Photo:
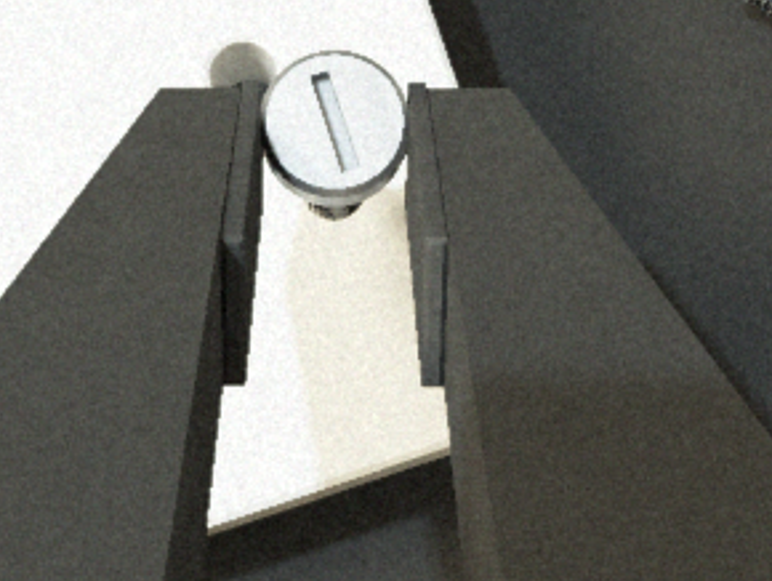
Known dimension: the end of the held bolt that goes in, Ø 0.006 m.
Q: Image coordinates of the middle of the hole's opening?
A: (243, 72)
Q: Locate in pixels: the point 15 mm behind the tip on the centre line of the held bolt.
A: (334, 153)
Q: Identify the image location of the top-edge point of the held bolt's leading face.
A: (333, 157)
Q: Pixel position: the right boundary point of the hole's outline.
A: (277, 72)
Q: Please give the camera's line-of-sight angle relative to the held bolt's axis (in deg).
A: 11 deg
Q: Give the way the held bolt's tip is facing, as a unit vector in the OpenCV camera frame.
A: [-0.01, 0.22, 0.98]
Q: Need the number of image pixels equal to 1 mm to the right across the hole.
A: 10.4
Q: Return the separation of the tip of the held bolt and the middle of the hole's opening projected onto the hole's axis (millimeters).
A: 10.4 mm
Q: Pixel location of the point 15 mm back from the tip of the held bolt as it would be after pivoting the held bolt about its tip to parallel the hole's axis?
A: (333, 153)
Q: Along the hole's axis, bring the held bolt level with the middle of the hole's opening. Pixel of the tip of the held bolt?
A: (333, 210)
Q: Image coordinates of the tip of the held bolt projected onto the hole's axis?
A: (237, 43)
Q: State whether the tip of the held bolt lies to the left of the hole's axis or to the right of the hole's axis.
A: right
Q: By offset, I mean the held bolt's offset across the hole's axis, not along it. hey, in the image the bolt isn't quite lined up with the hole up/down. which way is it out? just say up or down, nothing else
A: down
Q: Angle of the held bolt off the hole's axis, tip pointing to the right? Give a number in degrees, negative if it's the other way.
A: 0
